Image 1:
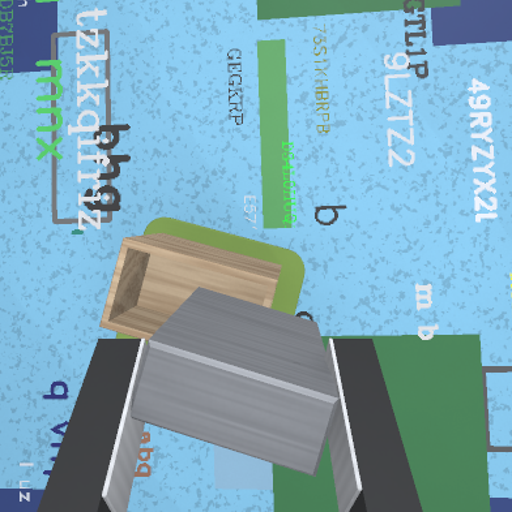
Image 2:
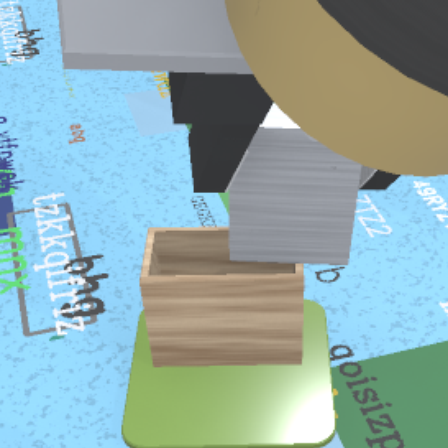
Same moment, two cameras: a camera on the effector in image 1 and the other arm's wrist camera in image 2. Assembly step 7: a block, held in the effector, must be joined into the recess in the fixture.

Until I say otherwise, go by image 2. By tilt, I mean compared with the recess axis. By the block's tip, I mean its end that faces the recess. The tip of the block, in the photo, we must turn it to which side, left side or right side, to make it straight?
right

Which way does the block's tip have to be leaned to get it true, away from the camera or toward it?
Toward

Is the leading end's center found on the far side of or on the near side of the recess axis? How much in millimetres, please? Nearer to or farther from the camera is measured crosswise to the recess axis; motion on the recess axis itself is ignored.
Near side, 1.4 mm

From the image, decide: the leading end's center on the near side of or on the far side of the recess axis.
Near side

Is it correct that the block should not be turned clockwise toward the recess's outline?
Yes

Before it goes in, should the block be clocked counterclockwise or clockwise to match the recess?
counterclockwise

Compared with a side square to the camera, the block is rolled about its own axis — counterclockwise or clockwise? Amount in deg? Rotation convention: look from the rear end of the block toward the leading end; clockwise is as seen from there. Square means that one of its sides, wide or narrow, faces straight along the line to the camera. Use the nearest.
Counterclockwise, 2°

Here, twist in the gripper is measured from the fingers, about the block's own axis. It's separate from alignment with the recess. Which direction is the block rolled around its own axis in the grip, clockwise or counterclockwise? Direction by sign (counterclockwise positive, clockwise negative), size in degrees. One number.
-15
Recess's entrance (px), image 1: (186, 304)
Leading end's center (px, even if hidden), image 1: (250, 327)
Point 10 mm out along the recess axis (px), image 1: (175, 313)
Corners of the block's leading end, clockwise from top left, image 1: (201, 289), (313, 323), (300, 366), (188, 332)
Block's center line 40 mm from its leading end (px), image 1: (231, 408)
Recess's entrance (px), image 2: (223, 251)
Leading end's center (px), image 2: (288, 249)
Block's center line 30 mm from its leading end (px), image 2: (294, 154)
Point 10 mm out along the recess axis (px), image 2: (221, 221)
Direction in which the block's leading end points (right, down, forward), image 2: [-0.04, 0.66, 0.75]
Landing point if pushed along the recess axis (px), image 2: (288, 252)
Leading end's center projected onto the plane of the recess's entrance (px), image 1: (251, 326)

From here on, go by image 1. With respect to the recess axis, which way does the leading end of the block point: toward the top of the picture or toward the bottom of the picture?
Up

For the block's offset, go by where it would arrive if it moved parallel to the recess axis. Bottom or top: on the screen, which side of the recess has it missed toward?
bottom

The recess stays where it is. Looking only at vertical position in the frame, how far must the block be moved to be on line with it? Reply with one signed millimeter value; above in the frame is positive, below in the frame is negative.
+5.8 mm
